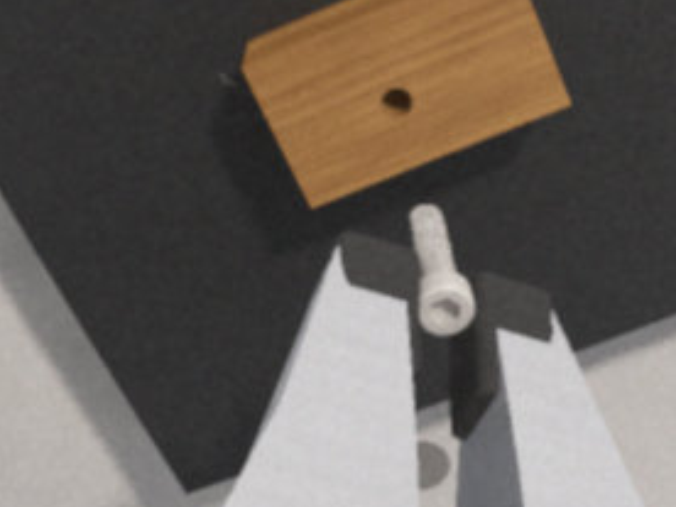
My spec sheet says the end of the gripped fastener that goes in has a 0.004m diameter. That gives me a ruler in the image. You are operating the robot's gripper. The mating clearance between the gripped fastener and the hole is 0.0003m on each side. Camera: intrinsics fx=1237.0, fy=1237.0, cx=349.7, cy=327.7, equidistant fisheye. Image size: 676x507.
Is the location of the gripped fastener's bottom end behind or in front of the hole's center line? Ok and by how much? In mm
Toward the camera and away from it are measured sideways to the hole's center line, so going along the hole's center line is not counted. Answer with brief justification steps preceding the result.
Tip at [425, 219], hole at [396, 102]
Gap along the axis ≈ 35.3 mm
Pushed straight in, it lands at [412, 117]
Its miss has a component of 16.8 px away from the viewer
Scale that way ≈ 6.51 px/mm
Offset = 16.8 / 6.51 = 2.6 mm
=> Behind, 2.6 mm
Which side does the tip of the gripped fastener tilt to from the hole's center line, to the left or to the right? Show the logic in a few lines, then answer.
Tip at [425, 219]
20 mm back along its center line: [444, 306]
If it were straight, that would be at [436, 299]
The difference has a component of 7.2 px to the right
At about 9.57 px/mm, that's 7.2 / 9.57 = 0.8 mm
Its tail end leans asin(0.8 / 20) = 2° that way, so its tip points to the left
=> Left
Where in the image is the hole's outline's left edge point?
[380, 104]
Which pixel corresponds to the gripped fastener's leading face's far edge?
[427, 234]
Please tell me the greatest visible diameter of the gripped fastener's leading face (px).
34 px
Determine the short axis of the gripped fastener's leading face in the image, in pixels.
30 px
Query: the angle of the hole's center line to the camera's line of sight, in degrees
19°
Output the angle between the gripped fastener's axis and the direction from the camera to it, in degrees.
28°
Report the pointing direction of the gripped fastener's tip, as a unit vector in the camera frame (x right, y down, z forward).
[-0.04, -0.53, 0.85]
